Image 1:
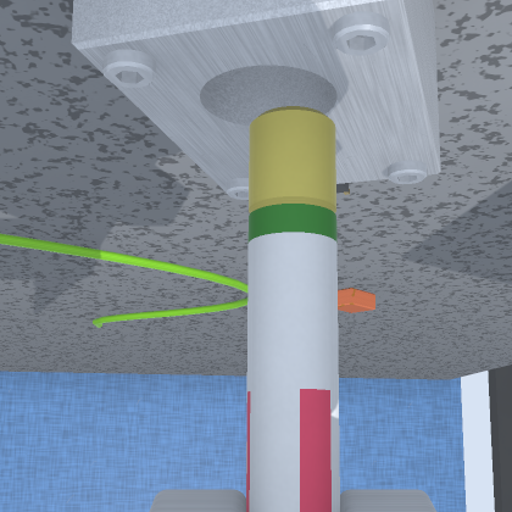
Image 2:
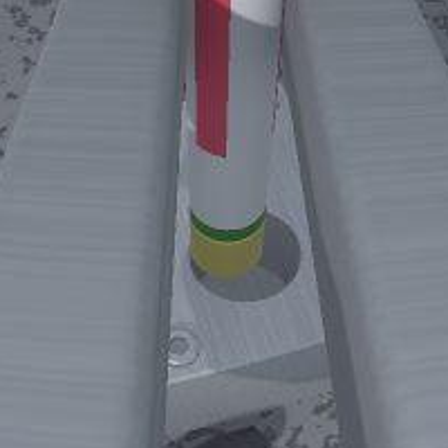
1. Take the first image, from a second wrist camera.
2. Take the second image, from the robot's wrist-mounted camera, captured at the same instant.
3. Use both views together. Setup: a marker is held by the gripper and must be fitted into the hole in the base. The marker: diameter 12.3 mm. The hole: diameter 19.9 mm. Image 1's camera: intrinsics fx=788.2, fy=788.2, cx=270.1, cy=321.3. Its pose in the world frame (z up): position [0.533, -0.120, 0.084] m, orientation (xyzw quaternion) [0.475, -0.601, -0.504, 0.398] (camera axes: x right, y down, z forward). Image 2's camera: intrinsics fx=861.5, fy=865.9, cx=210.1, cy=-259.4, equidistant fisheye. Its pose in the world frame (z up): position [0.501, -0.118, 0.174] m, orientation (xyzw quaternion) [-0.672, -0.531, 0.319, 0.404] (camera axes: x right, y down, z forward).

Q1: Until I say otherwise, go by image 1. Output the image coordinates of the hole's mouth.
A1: (268, 99)
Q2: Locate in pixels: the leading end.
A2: (292, 122)
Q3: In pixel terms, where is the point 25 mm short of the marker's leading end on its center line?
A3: (292, 293)
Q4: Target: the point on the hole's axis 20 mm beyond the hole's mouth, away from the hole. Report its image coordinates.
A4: (268, 232)
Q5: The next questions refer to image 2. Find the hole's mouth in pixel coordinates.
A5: (245, 253)
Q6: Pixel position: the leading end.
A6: (226, 249)
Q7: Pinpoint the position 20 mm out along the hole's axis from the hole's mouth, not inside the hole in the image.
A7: (248, 197)
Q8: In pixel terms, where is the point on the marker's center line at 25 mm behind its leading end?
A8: (228, 174)
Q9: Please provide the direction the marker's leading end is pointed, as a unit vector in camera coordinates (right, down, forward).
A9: [0.00, 0.88, 0.47]
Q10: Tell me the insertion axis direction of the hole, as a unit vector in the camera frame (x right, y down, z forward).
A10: [0.00, 0.88, 0.47]
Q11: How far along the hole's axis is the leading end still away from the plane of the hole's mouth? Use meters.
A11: 0.0042 m
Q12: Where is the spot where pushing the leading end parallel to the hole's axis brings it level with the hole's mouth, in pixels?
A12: (225, 260)
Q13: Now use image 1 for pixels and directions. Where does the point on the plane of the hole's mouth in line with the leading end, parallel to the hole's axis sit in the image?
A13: (292, 94)
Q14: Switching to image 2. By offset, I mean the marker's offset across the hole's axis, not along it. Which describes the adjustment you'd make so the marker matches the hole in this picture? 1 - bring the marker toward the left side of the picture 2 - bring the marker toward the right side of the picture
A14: 2
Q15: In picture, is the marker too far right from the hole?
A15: No
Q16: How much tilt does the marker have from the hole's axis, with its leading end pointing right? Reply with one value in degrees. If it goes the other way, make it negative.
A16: -0.2
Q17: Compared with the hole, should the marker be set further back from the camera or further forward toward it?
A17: Further back
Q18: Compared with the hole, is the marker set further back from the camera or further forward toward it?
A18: Further forward
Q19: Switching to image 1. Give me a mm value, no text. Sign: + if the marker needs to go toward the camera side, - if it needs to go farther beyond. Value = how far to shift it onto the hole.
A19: -1.3
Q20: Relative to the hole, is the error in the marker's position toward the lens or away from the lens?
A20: Toward the lens
